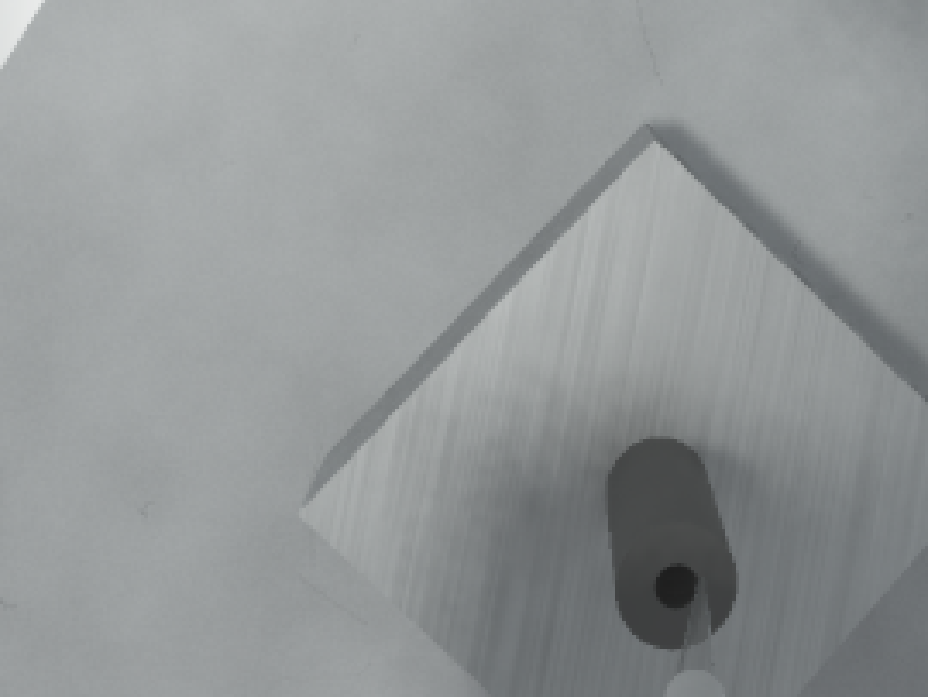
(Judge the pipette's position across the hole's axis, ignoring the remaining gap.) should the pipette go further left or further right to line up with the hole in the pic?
further left
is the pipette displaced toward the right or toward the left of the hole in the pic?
toward the right
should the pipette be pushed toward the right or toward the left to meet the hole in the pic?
toward the left
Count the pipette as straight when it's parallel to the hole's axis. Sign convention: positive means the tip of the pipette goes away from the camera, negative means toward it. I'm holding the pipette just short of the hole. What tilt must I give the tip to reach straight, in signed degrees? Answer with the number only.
2
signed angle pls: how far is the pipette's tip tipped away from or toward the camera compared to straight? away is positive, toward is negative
-2°
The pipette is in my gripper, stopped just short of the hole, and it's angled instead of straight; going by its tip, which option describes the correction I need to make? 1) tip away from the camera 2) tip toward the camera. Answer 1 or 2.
1
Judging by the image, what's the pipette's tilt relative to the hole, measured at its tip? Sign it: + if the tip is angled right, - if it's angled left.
8°
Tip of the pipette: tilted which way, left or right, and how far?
8° to the right
